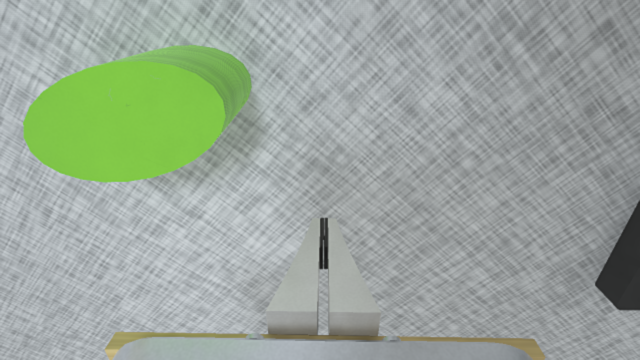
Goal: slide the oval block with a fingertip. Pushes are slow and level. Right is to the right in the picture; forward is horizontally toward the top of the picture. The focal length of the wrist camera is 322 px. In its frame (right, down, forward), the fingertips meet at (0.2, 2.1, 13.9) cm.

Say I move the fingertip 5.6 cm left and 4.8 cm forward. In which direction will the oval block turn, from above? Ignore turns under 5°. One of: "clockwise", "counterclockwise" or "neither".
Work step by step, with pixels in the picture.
The push goes from (324, 228) to (170, 119).
In the picture, it goes mostly left.
The center of mass is at (152, 109). Projected to the push's height, it's at (139, 117).
The push's line passes above the center of mass.
Pushing left, above the center of mass, turns it counterclockwise.
Answer: counterclockwise

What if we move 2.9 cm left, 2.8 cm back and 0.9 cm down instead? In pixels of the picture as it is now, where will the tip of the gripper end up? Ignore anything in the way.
(266, 261)

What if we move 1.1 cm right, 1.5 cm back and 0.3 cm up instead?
(347, 260)

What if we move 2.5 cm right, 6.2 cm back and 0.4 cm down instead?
(369, 319)

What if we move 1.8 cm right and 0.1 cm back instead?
(365, 230)

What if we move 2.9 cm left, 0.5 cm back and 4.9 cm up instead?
(228, 340)

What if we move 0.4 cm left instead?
(315, 228)
